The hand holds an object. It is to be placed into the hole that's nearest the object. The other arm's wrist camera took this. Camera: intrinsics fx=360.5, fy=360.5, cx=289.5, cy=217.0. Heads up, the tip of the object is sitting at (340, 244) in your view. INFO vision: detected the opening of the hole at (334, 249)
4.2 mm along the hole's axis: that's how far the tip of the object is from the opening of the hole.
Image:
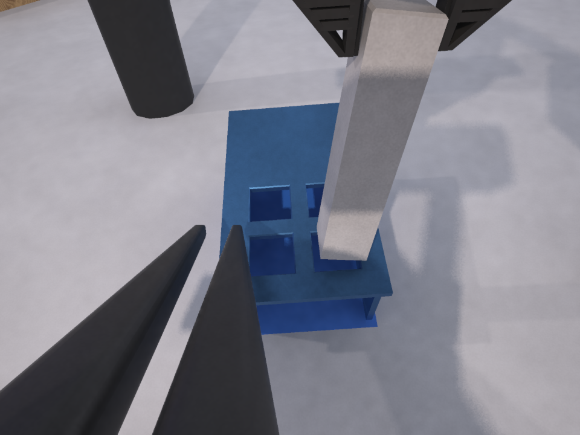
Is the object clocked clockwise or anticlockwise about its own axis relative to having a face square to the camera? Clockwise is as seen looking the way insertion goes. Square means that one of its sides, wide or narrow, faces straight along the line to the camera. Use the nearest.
Anticlockwise

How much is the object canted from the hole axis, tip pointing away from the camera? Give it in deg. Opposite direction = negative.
-15.0

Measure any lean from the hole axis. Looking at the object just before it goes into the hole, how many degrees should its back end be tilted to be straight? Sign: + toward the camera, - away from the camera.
+15.0°

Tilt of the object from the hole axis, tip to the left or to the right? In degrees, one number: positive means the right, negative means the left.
-5.3

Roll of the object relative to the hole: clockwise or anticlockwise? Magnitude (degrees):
1.6° clockwise
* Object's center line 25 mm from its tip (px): (351, 198)
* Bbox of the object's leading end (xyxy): [318, 229, 363, 260]
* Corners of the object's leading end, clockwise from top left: (318, 229), (356, 231), (363, 260), (322, 258)
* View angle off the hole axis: 29.2°
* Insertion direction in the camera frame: [0.05, 0.56, 0.83]
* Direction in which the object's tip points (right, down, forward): [-0.08, 0.74, 0.67]
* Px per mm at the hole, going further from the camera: 2.0
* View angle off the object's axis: 45.4°
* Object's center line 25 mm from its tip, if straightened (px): (344, 210)
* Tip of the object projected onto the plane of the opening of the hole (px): (339, 249)
